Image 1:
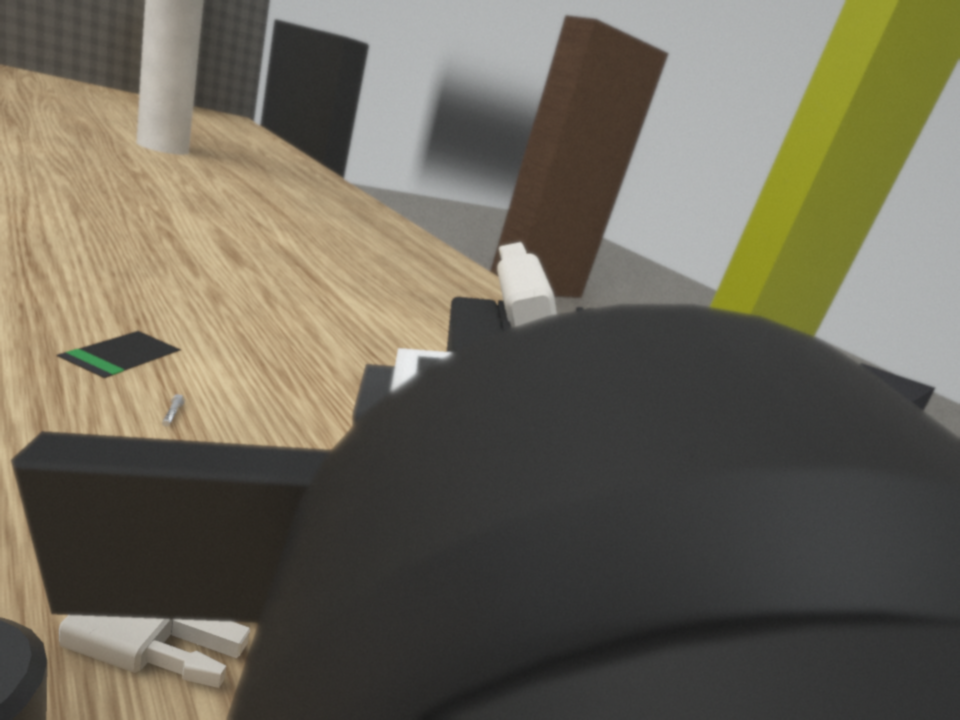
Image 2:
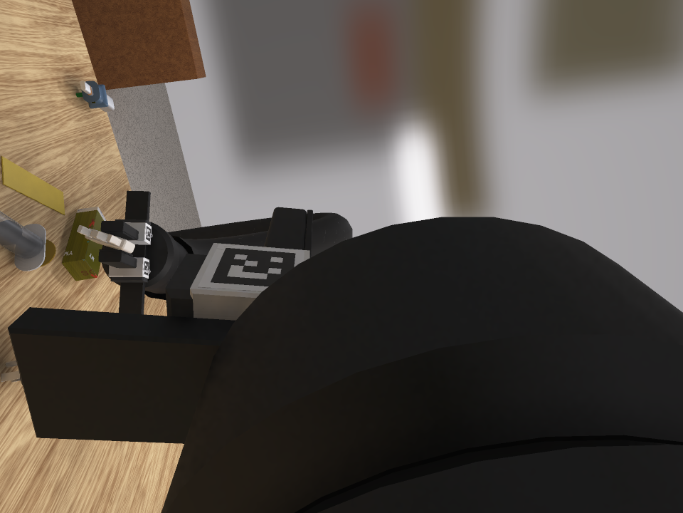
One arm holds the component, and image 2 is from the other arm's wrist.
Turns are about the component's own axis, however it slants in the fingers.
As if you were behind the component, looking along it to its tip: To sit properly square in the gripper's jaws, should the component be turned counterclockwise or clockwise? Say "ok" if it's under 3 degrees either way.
clockwise

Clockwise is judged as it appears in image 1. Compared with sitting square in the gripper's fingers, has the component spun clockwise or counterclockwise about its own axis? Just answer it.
counterclockwise

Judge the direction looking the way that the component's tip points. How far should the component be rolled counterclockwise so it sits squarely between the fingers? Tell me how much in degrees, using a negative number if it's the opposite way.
-17

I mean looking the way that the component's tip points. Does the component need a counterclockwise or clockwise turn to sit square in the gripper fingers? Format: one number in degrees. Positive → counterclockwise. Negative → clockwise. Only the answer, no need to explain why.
-17
